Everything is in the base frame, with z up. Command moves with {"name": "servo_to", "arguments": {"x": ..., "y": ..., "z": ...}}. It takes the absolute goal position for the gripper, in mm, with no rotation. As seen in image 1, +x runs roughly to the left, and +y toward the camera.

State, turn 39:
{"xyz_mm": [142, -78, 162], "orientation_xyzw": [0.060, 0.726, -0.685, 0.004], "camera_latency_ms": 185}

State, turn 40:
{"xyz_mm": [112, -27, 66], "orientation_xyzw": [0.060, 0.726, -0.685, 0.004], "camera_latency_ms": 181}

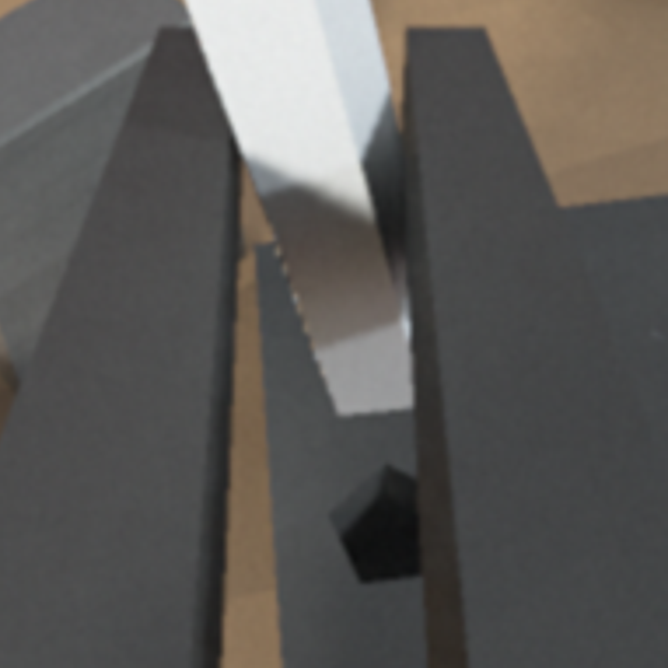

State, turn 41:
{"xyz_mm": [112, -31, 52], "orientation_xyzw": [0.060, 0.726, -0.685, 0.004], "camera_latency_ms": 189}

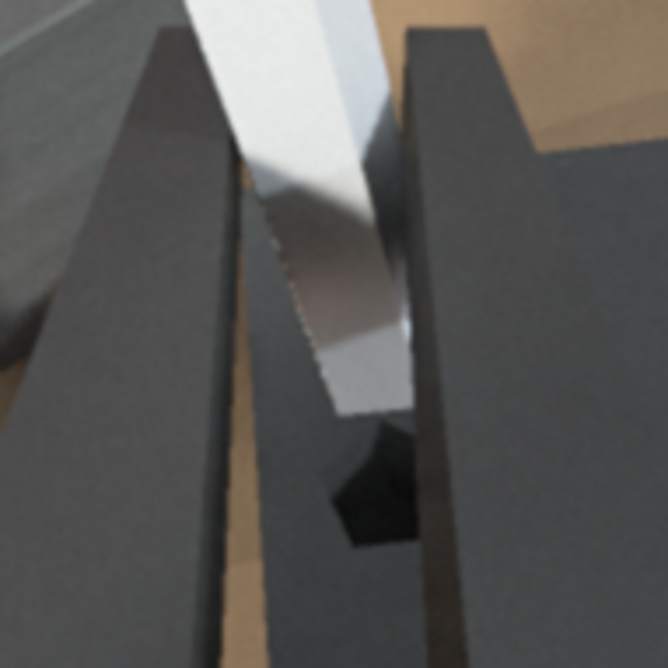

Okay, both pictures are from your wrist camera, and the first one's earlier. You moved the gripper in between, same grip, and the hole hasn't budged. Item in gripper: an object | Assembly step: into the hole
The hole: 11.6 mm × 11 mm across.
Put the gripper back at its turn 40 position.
{"name": "servo_to", "arguments": {"x": 112, "y": -27, "z": 66}}
